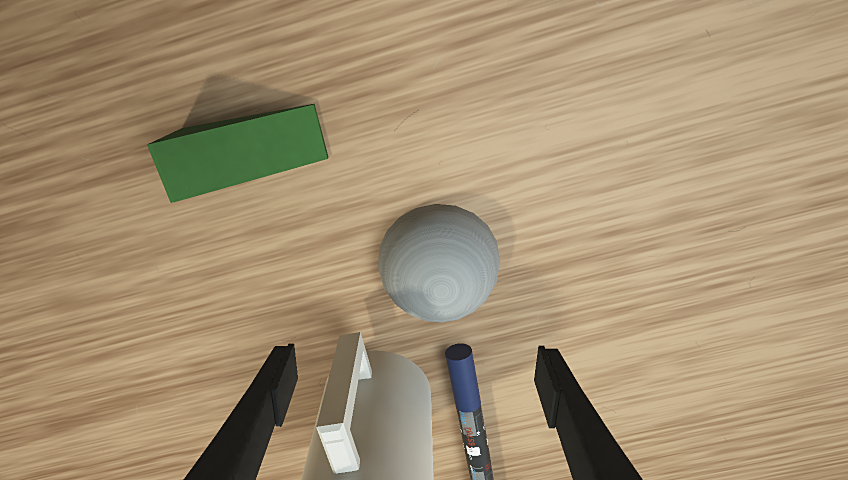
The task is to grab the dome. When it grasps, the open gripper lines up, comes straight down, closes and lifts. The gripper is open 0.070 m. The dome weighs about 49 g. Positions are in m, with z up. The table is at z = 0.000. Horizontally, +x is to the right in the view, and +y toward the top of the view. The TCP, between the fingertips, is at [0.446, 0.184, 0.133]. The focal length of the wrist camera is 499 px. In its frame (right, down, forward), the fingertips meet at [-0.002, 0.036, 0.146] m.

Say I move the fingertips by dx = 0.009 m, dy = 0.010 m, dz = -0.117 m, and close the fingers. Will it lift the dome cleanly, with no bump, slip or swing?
No.

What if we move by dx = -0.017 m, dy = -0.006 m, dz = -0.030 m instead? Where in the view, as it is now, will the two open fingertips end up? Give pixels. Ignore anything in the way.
[270, 320] and [469, 321]
